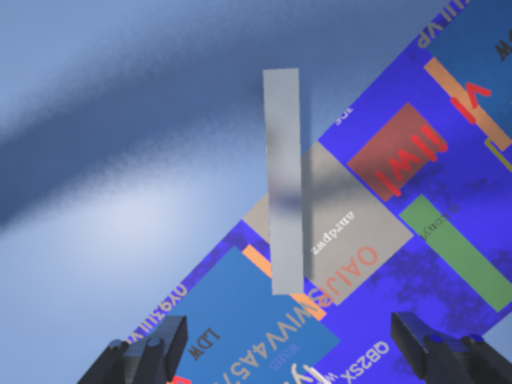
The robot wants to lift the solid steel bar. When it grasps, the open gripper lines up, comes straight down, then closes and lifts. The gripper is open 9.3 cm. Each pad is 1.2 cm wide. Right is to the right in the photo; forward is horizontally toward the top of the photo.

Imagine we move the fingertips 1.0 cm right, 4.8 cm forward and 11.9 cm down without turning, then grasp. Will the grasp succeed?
Yes

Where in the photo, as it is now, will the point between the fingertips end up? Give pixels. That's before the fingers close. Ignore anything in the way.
(288, 184)

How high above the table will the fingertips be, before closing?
0.7 cm
